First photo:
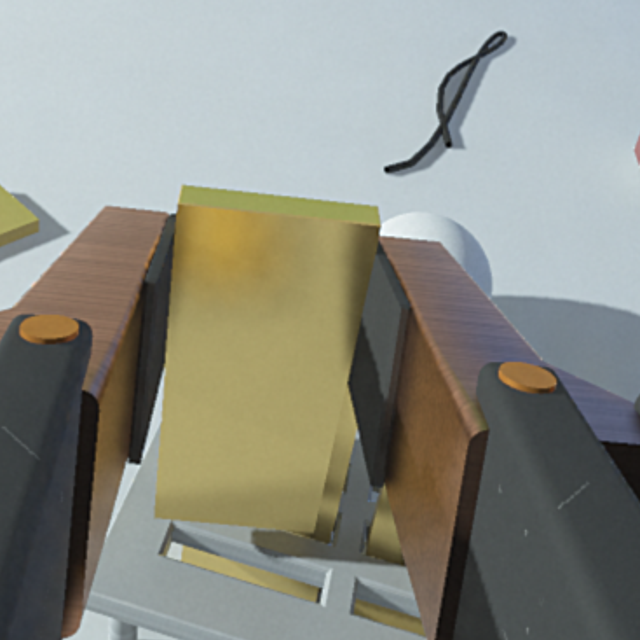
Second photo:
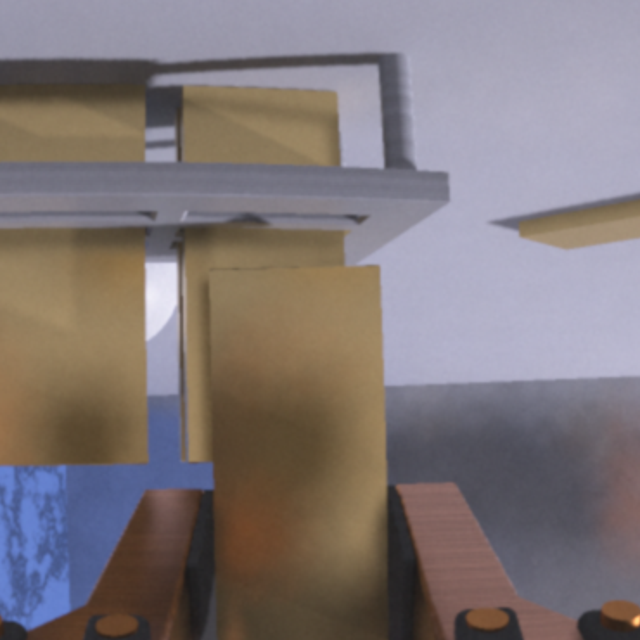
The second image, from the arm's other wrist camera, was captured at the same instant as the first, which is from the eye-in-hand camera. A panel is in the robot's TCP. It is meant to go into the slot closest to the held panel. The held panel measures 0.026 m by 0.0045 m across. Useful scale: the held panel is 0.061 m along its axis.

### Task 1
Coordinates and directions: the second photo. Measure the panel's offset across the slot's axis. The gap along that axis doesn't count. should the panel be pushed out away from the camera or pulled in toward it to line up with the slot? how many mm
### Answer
pulled in toward the camera, 3 mm

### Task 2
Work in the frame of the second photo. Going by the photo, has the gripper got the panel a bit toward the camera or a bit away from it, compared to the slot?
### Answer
A bit away from the camera, 3 mm.

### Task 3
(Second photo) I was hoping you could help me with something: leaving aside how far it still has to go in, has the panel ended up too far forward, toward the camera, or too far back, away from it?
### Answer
back

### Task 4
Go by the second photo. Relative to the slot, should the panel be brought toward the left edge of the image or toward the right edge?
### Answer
It should be brought toward the left edge.
